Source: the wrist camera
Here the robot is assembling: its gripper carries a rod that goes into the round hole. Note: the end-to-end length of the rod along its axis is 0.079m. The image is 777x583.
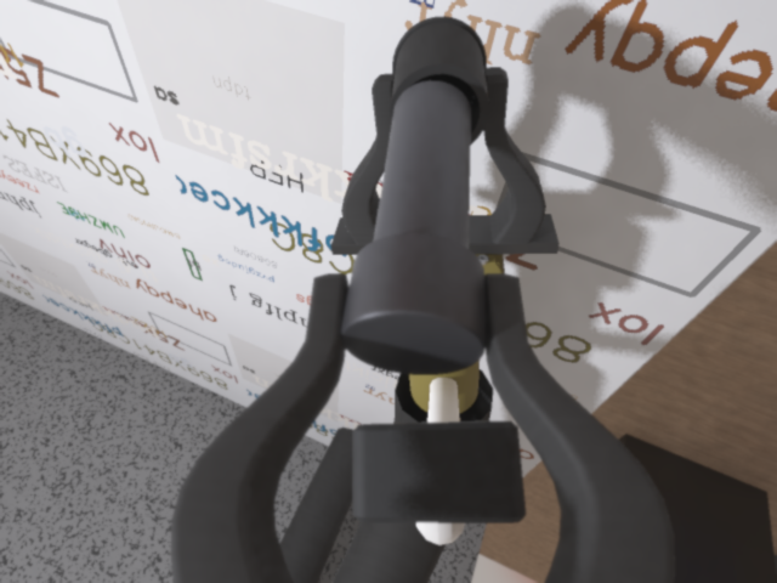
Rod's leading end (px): (432, 116)
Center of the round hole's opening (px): (439, 114)
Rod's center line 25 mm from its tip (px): (427, 173)
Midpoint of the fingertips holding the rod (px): (415, 282)
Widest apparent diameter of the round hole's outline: 82 px
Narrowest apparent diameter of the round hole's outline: 75 px
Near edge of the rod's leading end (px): (431, 81)
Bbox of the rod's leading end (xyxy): [393, 81, 471, 147]
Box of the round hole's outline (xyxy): [399, 74, 479, 149]
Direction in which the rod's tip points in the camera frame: [0.11, -0.84, 0.53]
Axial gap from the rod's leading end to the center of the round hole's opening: 2 mm
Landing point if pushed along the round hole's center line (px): (432, 113)
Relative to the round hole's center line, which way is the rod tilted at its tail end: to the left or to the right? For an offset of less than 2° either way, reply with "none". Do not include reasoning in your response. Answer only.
Left
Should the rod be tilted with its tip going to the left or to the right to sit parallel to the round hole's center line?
Left
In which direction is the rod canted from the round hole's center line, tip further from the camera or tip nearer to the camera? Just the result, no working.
Nearer
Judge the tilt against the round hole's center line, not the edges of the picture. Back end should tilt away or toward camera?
toward
